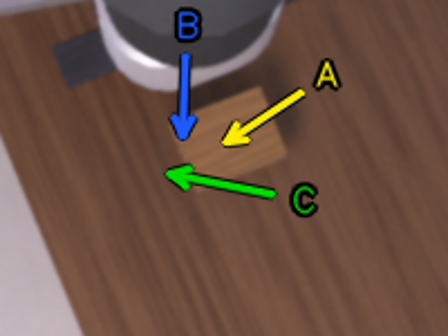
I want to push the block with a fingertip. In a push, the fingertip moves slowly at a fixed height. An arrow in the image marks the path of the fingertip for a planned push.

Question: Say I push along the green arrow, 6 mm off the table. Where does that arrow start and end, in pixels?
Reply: From (272, 194) to (170, 173)

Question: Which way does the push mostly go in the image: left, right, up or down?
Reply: left

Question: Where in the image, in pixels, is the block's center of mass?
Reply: (227, 140)

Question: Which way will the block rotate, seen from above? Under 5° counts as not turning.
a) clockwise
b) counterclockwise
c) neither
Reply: a
